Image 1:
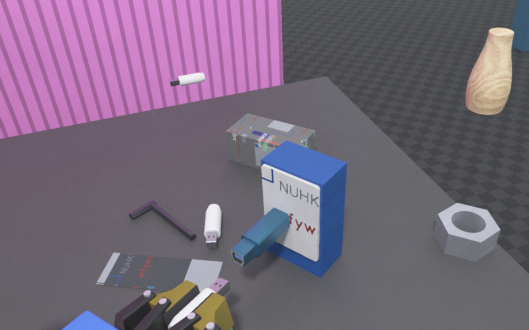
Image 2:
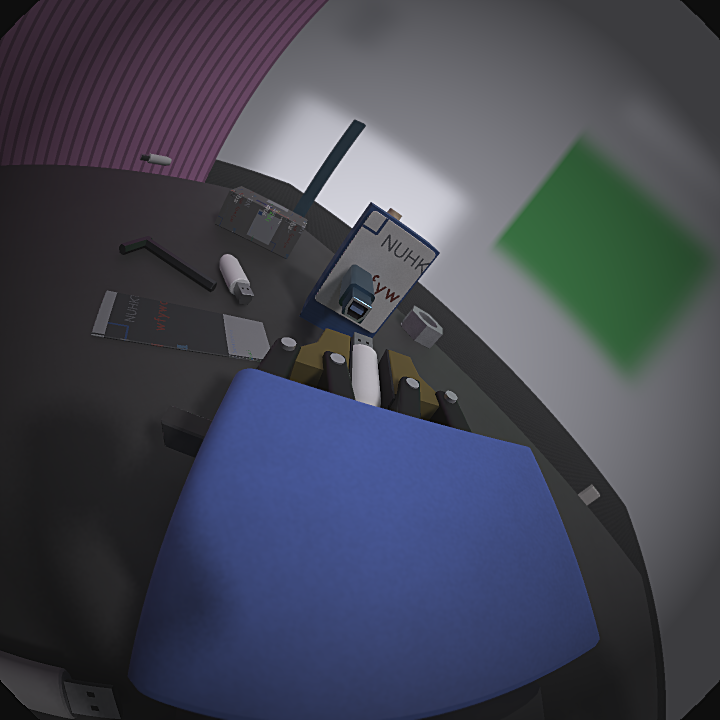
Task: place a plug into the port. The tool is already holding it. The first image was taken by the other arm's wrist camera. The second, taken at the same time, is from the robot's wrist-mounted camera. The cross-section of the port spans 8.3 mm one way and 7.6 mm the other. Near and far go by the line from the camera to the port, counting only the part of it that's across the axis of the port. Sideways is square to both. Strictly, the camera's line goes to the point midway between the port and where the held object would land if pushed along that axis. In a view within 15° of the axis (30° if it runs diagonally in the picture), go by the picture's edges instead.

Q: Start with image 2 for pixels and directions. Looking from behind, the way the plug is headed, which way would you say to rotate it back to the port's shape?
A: Clockwise.
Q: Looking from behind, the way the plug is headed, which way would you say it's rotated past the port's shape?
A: Counterclockwise.
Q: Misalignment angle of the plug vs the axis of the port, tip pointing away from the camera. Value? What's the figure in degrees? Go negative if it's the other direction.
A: 0
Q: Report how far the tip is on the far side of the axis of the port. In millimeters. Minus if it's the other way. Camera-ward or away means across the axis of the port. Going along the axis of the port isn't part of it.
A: 6.4
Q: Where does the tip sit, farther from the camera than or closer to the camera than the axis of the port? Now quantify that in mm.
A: farther, 6.4 mm
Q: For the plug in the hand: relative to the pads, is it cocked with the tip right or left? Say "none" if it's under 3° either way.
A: none
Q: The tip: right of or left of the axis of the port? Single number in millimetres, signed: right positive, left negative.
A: 1.6
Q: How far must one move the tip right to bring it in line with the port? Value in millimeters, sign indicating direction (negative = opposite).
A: -1.6
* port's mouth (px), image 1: (237, 258)
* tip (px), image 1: (225, 283)
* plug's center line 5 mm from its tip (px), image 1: (220, 288)
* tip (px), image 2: (360, 341)
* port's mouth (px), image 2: (356, 310)
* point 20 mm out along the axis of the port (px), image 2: (356, 331)
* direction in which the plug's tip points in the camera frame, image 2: [0.00, -0.56, 0.83]
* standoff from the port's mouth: 17.6 mm
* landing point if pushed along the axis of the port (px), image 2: (360, 323)
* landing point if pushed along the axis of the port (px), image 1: (243, 266)
